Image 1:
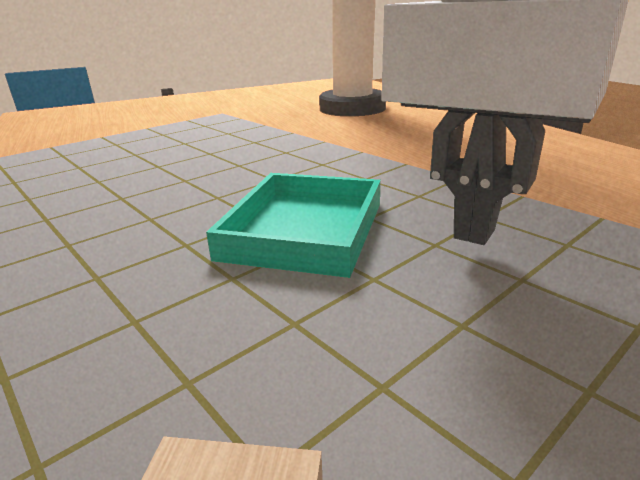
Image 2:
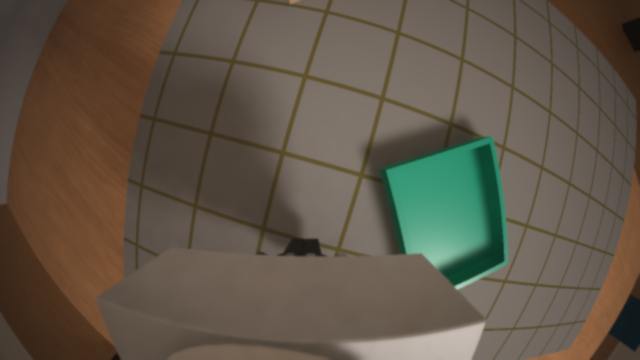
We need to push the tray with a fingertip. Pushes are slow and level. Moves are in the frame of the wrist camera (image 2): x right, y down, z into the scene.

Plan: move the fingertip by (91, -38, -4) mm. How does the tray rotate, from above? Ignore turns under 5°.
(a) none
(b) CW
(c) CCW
b

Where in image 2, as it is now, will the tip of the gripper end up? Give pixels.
(444, 193)

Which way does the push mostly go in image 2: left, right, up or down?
right

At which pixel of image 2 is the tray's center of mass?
(451, 220)

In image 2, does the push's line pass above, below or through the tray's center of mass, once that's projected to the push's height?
Above it

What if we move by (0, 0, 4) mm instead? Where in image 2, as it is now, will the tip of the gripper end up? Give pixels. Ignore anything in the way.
(305, 252)

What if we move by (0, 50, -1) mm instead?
(306, 322)

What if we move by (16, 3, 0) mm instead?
(330, 258)

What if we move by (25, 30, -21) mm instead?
(346, 310)
